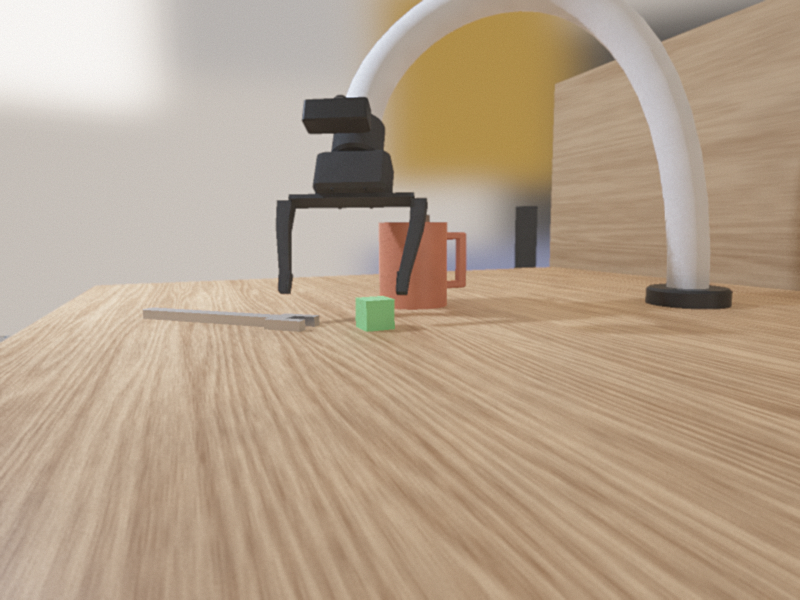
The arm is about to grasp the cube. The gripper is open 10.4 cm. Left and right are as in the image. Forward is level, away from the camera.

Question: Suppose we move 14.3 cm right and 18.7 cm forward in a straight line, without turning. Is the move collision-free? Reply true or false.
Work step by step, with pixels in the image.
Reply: Path of the gripper's tip: (341, 292) to (467, 275)
Height above the table: 3.0 cm to 3.0 cm
After 13.3 cm, a finger hits the mug at (379, 267).
Answer: false
